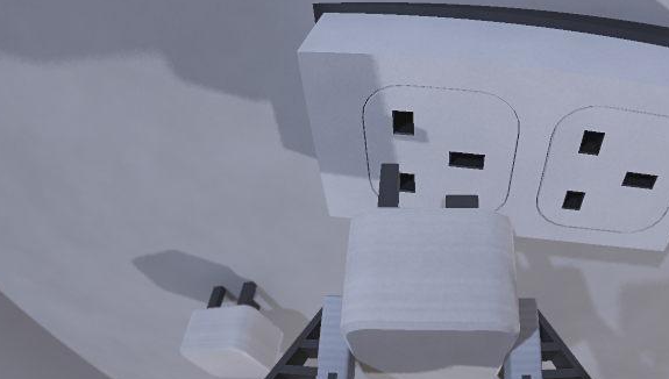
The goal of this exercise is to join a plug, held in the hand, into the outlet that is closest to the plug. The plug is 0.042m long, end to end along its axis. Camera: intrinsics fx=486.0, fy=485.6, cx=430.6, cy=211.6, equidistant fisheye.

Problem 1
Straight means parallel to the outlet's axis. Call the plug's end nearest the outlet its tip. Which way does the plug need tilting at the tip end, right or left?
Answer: Right
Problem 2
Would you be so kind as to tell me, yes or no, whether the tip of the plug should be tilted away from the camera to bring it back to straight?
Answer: Yes
